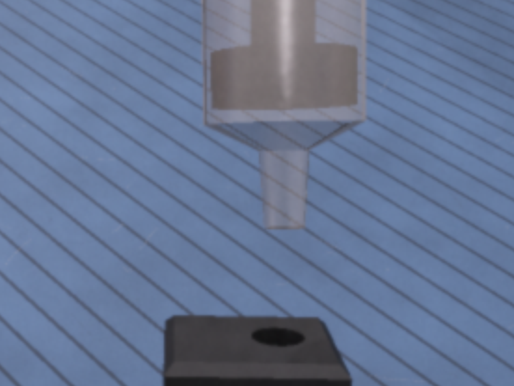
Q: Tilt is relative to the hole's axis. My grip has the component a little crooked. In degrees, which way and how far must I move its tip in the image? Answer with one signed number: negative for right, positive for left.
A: 3°

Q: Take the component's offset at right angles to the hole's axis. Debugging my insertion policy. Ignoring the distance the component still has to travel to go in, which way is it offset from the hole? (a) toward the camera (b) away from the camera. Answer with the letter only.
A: b

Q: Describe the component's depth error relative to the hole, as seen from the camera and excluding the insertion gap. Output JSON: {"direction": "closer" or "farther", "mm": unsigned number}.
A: {"direction": "farther", "mm": 4}

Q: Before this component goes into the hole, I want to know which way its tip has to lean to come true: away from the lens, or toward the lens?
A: Away from the lens
